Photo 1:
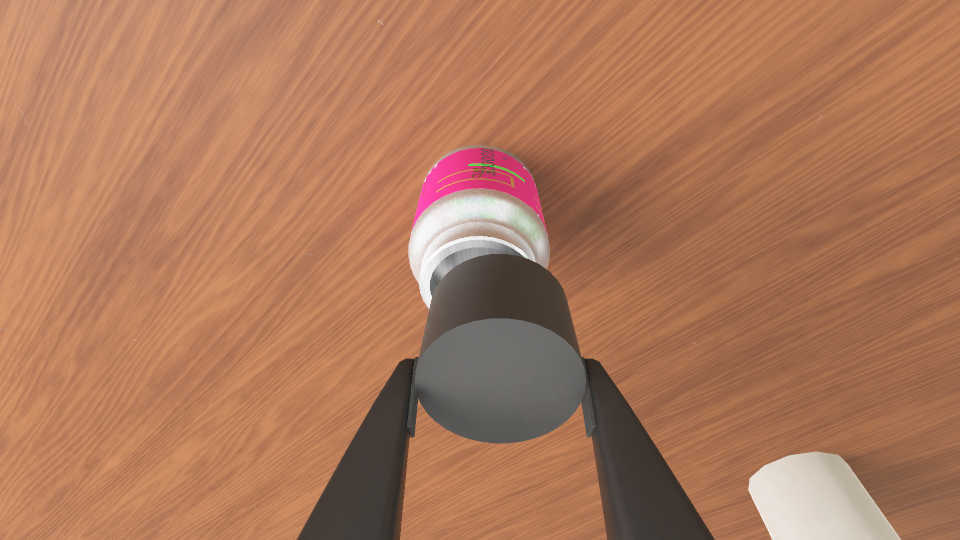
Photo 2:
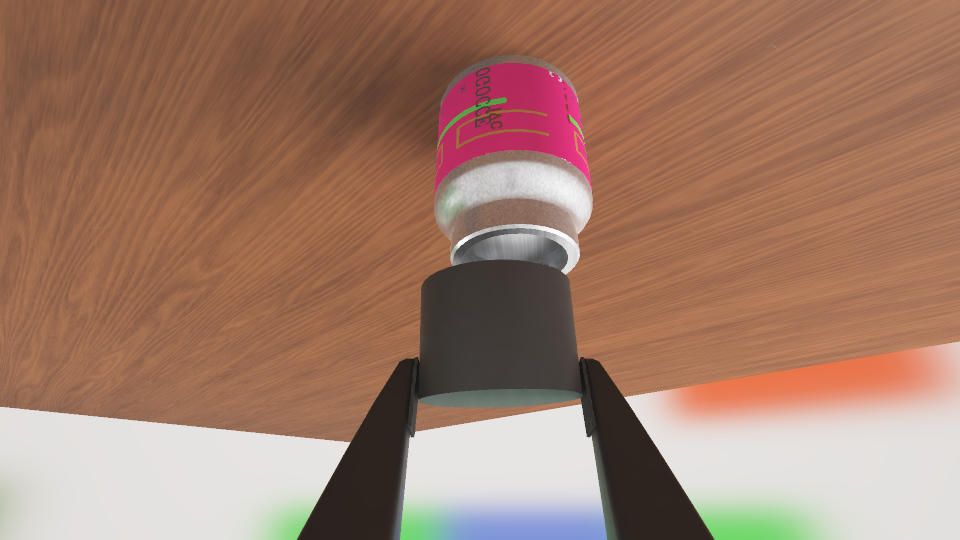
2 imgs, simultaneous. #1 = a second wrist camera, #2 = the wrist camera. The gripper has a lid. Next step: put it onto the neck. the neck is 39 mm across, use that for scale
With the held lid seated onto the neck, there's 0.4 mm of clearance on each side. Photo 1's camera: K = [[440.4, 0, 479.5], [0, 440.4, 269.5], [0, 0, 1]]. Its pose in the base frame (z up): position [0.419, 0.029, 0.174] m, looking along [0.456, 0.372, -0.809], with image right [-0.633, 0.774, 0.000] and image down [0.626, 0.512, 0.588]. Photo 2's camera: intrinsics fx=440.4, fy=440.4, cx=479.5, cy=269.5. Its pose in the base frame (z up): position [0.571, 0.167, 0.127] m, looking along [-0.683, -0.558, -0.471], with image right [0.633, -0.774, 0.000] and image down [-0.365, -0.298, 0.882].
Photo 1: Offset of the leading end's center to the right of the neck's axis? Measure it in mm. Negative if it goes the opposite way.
6.0

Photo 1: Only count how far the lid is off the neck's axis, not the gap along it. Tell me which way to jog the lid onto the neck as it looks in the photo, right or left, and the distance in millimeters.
Left, 6.0 millimeters

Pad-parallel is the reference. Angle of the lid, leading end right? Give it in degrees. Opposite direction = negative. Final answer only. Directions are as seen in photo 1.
2

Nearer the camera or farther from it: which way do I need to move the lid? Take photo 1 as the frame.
Nearer the camera.

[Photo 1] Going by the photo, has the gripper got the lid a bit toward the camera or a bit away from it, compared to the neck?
A bit away from the camera, 2.2 mm.

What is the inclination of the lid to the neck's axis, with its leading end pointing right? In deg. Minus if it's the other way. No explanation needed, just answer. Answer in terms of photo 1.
1

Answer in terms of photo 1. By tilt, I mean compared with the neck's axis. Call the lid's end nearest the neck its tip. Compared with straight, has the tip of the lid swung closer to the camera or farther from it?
farther

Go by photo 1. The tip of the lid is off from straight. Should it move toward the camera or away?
toward
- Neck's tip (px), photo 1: [479, 288]
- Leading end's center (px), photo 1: [498, 313]
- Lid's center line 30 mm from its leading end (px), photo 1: [499, 384]
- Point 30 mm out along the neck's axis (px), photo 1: [478, 357]
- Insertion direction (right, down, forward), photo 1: [0.00, -0.59, 0.81]
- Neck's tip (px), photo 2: [514, 262]
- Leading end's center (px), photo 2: [495, 288]
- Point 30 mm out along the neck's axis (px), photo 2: [518, 359]
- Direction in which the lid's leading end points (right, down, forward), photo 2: [-0.03, -0.92, 0.38]
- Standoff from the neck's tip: 9.9 mm
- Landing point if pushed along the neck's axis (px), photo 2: [494, 258]
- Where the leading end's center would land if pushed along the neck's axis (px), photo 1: [497, 293]
